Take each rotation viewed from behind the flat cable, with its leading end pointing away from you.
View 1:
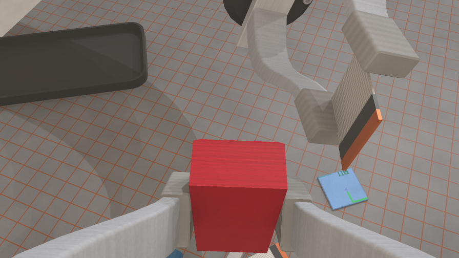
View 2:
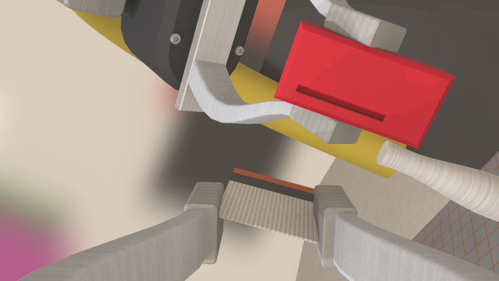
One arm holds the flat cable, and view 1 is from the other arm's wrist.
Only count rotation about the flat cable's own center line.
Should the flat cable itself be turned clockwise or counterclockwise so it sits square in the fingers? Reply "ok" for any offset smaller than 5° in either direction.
Counterclockwise
